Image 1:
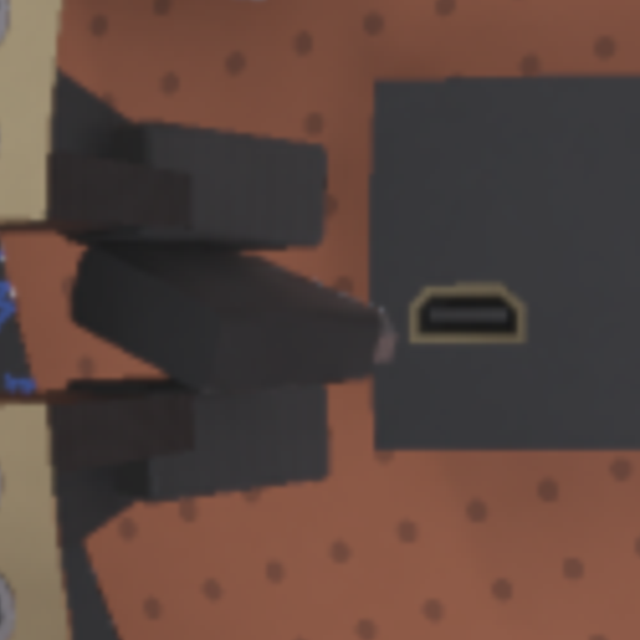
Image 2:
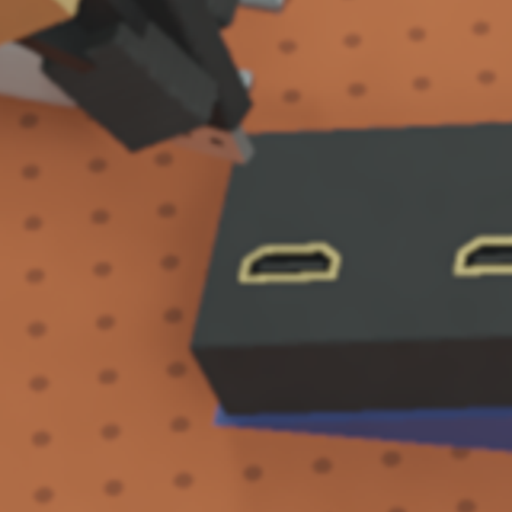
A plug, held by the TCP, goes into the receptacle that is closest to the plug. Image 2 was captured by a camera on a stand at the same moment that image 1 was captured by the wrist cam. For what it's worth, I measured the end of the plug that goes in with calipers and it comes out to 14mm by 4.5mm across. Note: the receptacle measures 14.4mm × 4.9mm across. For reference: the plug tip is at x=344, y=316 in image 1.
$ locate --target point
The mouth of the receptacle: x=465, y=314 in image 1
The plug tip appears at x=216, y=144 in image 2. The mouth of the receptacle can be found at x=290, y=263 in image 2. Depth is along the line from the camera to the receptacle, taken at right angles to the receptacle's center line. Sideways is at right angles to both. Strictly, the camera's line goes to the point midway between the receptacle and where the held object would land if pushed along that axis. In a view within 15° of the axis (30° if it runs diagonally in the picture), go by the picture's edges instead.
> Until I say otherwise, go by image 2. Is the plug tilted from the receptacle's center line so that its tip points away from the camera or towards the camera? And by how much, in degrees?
towards, 1°
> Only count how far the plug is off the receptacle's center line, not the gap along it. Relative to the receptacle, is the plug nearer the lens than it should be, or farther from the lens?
Farther
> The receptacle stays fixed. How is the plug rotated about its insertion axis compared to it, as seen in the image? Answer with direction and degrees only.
clockwise 20 degrees
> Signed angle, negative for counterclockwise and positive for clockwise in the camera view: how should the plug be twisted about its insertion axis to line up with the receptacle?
-20°
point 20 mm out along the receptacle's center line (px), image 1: x=402, y=318
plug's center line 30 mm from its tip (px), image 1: x=199, y=316
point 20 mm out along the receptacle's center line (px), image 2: x=252, y=185
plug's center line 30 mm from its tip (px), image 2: x=153, y=13
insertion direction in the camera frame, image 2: [0.17, 0.52, 0.84]
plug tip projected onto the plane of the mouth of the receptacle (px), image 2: x=274, y=261
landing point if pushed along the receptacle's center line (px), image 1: x=446, y=311
